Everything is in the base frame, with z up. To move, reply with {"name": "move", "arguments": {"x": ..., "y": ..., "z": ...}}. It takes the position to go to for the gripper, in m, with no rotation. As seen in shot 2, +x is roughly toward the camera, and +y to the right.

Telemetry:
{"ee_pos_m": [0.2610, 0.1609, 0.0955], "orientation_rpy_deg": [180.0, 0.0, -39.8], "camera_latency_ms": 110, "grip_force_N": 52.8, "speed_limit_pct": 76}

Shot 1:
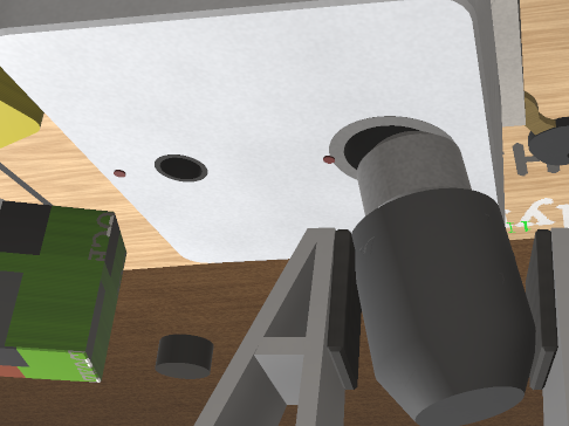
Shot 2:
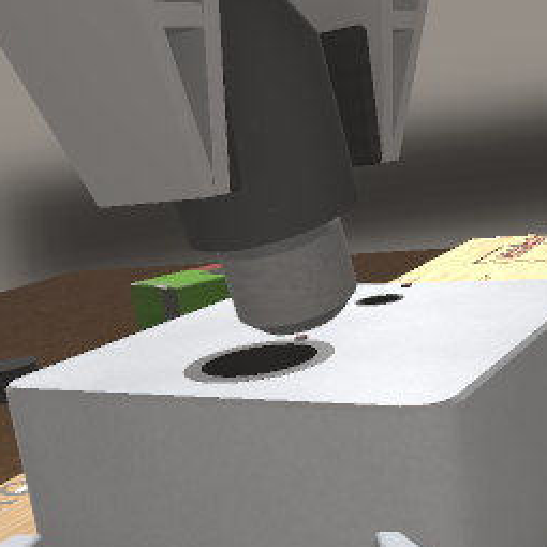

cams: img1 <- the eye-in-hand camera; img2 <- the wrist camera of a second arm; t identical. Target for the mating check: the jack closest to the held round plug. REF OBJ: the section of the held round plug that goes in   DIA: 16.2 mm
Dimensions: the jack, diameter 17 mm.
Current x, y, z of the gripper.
[0.2610, 0.1609, 0.0955]
